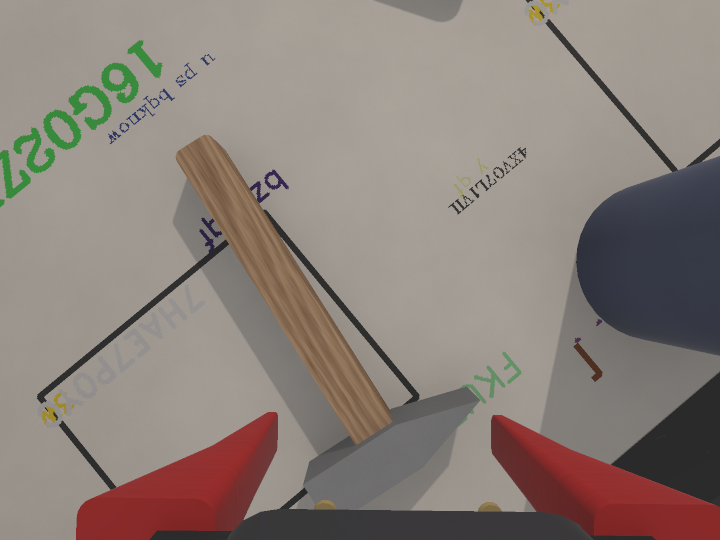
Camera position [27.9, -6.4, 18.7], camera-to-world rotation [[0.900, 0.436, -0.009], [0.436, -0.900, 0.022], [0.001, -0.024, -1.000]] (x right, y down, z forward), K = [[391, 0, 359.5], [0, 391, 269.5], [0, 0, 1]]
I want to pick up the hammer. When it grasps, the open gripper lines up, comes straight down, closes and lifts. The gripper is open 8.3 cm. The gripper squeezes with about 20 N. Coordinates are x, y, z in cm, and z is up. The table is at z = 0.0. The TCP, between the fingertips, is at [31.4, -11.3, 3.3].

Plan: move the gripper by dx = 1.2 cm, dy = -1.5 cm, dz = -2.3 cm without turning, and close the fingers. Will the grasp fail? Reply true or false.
false
